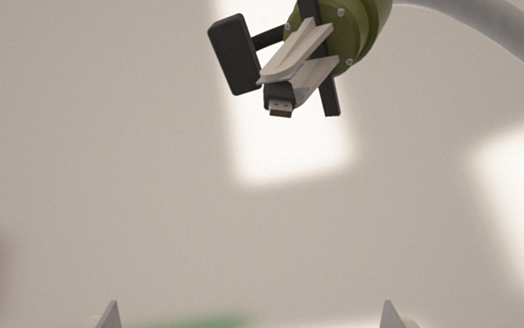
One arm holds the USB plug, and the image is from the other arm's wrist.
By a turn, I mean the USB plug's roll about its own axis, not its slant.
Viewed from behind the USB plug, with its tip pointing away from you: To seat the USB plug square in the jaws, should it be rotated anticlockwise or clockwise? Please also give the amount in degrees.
27° clockwise
